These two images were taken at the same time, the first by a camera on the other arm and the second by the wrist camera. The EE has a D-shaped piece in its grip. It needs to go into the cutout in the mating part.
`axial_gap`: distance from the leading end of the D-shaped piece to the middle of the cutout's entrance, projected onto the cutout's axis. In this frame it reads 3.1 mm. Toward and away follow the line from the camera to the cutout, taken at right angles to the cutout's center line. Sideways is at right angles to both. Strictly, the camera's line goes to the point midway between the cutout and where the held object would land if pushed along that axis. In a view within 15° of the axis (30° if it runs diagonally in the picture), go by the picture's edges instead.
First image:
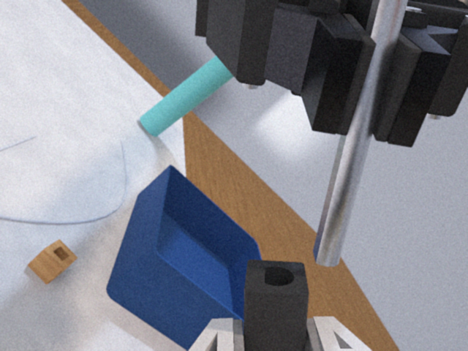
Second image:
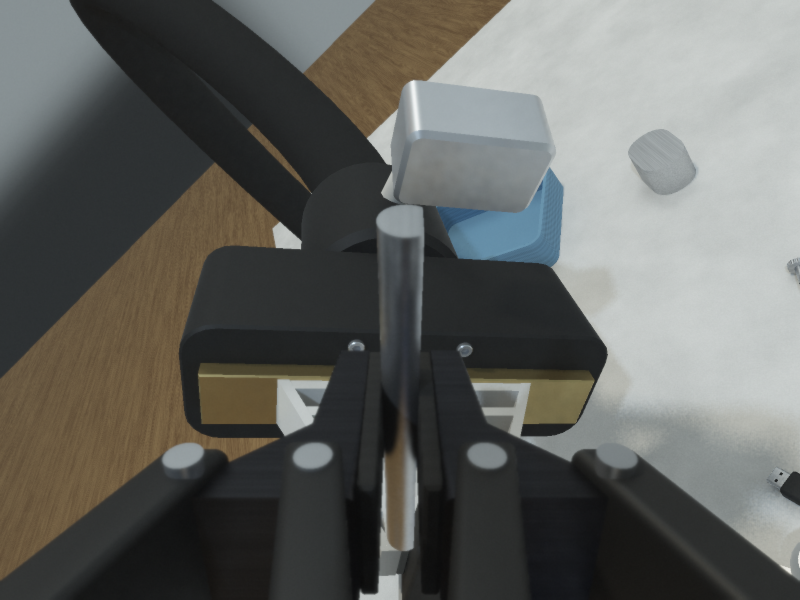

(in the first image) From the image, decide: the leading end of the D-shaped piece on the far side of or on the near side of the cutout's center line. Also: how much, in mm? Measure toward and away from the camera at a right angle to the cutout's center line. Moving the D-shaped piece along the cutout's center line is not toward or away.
4.7 mm to the far side

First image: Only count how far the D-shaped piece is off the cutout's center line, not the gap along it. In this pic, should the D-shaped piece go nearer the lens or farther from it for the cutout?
Nearer

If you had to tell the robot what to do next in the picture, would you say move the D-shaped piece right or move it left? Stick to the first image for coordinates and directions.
I'd say move it left.

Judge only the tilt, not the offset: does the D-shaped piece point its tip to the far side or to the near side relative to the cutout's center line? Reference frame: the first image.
near side

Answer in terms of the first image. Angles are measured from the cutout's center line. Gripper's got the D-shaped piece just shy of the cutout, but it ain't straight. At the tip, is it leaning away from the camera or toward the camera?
Toward

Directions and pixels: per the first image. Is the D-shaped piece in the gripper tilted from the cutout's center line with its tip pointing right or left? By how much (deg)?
8° left

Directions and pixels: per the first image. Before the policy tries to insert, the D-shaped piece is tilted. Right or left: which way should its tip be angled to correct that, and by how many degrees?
Right, 8 degrees
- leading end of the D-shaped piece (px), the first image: (323, 258)
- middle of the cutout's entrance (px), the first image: (276, 275)
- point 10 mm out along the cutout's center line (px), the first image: (278, 235)
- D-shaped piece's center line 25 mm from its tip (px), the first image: (349, 154)
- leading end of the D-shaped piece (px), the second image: (403, 534)
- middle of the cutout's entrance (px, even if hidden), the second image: (449, 529)
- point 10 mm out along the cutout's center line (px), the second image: (458, 505)
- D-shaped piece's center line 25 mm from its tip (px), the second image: (404, 467)
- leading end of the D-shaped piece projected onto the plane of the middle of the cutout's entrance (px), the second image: (401, 541)
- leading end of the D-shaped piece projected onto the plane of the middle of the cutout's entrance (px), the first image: (321, 270)

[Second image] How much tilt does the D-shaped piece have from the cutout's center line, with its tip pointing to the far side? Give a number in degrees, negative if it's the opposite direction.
4

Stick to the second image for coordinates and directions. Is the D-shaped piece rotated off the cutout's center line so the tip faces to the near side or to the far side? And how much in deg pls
4° to the far side
